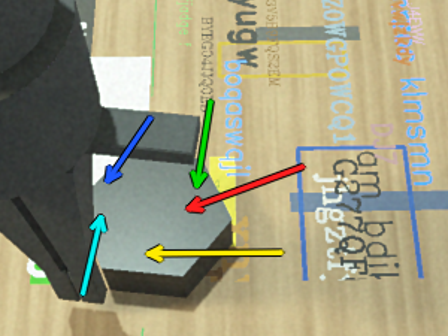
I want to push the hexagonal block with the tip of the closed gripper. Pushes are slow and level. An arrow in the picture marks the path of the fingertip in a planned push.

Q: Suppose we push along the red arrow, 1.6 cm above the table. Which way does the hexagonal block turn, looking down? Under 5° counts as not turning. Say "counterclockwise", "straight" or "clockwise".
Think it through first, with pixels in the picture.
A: The push goes from (302, 166) to (188, 208).
In the picture, it goes mostly left.
The center of mass is at (156, 224). Projected to the push's height, it's at (155, 219).
The push's line passes through the center of mass.
Pushing left, through the center of mass, slides it with almost no turn.
Answer: straight
